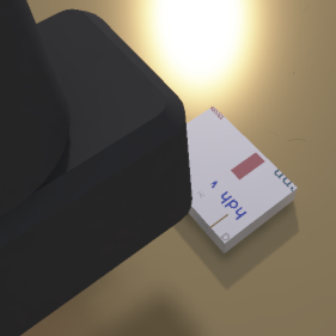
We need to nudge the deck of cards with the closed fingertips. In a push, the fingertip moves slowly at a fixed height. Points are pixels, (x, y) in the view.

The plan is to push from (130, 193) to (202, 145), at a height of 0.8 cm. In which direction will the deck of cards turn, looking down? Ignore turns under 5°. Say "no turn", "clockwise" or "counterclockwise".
clockwise
